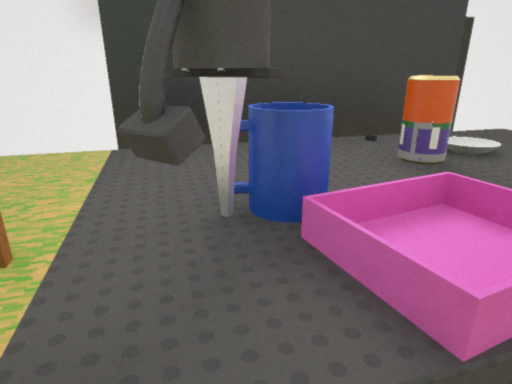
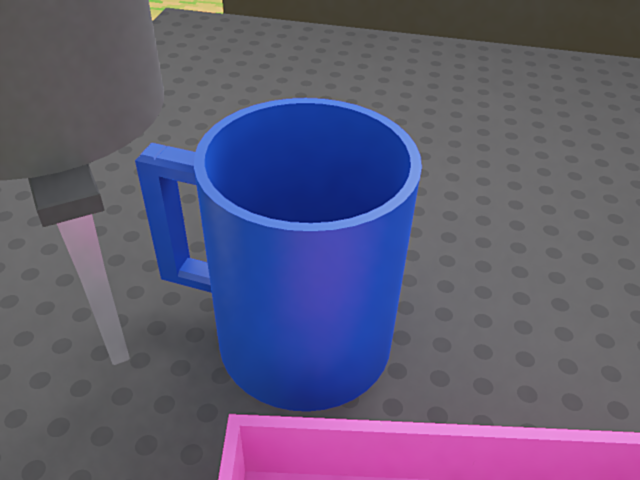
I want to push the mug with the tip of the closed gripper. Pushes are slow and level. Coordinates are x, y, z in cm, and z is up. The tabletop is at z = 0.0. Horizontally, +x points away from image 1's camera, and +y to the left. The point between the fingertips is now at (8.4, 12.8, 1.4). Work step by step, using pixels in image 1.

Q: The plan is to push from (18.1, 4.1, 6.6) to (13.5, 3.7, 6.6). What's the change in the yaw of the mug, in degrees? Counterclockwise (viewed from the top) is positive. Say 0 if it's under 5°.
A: Center of mass: (282, 165)
Path: (315, 134) to (327, 142)
Looking along the push, its line passes 4.1 cm left of the center of mass.
Pushing on the left turns it clockwise.
Answer: -29
